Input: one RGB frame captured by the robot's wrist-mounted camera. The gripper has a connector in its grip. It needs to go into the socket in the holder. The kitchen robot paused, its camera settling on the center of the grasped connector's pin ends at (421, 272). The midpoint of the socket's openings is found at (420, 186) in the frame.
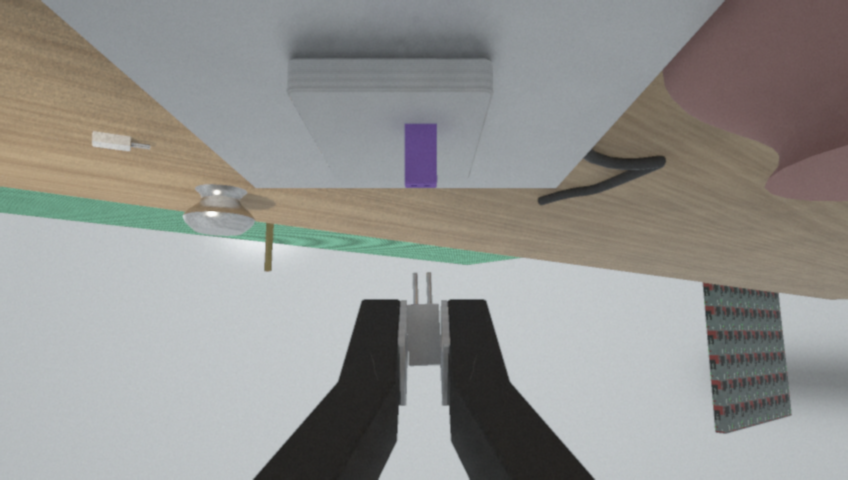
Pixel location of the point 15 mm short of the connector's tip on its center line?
(423, 332)

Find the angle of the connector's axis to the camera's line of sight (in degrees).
82

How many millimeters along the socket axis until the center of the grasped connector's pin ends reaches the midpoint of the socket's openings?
23 mm

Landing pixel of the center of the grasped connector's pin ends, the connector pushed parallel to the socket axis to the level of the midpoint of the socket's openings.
(421, 185)

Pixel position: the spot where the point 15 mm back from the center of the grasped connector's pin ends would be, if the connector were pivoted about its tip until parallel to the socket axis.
(421, 332)

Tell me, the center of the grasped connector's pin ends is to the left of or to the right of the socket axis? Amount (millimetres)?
0 mm

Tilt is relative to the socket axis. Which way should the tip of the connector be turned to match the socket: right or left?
Right

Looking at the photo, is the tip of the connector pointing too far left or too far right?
It's pointing too far left.

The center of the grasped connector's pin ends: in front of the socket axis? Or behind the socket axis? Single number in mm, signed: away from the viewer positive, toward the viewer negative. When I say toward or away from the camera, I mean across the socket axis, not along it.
-1

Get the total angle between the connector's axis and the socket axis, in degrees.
3
